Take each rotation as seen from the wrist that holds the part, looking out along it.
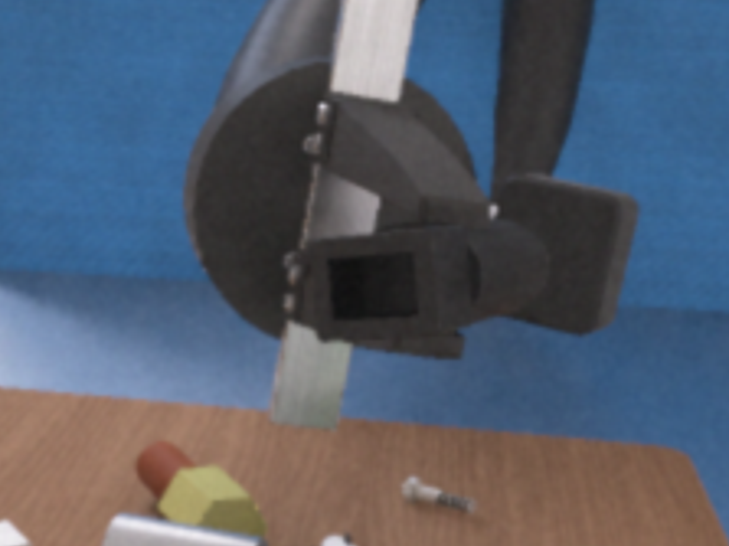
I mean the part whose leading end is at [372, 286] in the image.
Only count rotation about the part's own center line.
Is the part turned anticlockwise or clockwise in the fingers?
Clockwise
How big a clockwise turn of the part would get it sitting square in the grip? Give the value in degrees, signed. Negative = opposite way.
-17
